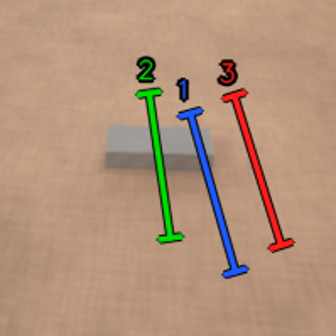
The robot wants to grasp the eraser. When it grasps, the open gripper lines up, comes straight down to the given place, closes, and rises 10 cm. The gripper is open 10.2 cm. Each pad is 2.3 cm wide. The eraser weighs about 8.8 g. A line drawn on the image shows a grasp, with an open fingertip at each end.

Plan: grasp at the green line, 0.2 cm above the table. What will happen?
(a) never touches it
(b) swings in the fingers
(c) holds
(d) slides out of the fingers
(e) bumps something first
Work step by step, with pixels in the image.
Open fingertips: [149, 93] and [170, 238]
Way in: clear.
The fingers overlap it by 0.9 cm from their tips.
Width at the pads: 2.0 cm
Once gripped, the pads press on it head-on.
Weight: about 8.8 g
Center of mass: [158, 147], 0.0 cm horizontally from the middle of where it's gripped
The pads can hold that.
Answer: c
